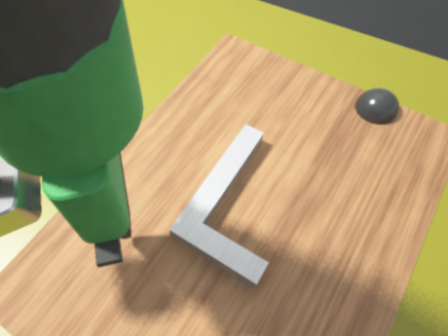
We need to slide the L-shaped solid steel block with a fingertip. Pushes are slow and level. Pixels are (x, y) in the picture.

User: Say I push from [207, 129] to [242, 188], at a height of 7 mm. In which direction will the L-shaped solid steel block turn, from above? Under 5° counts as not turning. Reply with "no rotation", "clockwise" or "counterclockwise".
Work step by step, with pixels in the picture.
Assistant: In the picture, it goes mostly down.
The center of mass is at [222, 203].
The push's line passes right of the center of mass.
Pushing down, right of the center of mass, turns it clockwise.
Answer: clockwise
